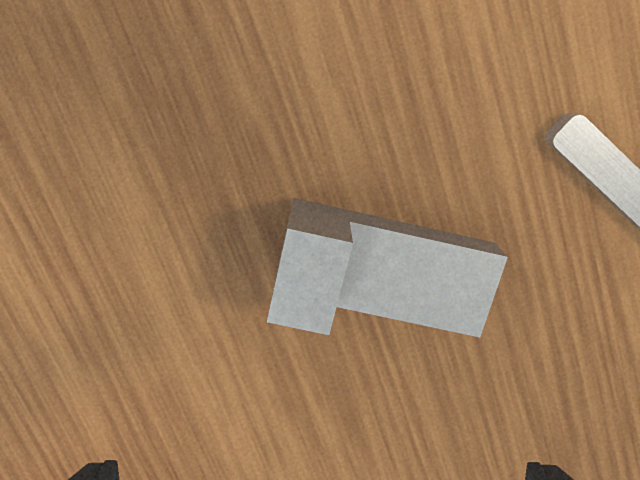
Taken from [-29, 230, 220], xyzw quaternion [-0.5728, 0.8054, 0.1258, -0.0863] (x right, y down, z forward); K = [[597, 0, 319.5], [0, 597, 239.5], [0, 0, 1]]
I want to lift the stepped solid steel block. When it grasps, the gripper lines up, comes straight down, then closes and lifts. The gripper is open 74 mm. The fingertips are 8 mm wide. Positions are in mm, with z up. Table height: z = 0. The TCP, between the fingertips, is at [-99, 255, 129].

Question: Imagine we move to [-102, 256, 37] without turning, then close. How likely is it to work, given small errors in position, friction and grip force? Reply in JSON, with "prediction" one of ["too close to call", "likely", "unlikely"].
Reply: {"prediction": "too close to call"}
